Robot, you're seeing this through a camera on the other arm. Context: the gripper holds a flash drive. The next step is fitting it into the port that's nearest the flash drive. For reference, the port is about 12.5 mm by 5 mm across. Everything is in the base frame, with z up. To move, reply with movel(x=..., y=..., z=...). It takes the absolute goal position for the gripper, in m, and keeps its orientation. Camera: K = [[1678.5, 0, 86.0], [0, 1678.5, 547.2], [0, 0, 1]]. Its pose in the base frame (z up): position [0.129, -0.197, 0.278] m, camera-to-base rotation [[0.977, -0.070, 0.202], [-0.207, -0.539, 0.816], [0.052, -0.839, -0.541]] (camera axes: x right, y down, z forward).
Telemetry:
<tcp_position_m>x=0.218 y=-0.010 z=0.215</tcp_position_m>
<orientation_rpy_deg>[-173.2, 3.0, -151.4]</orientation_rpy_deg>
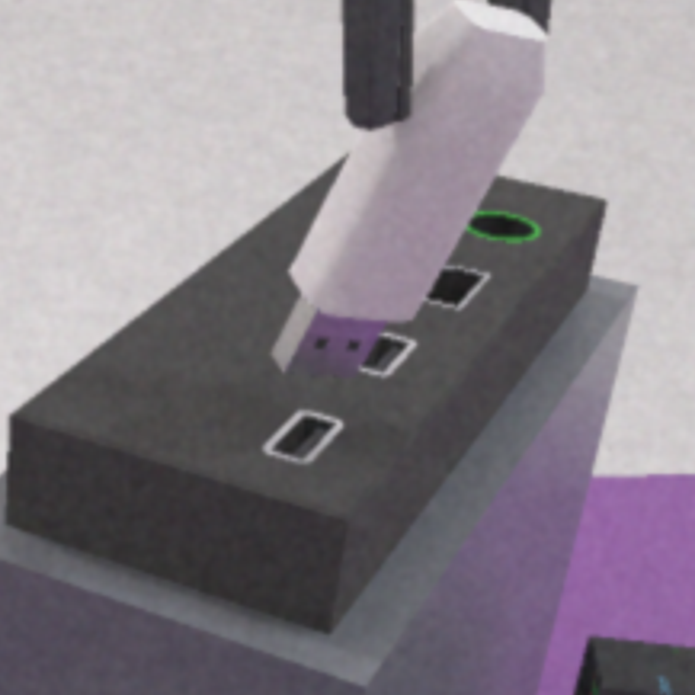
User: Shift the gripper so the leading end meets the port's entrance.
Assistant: movel(x=0.216, y=-0.015, z=0.207)
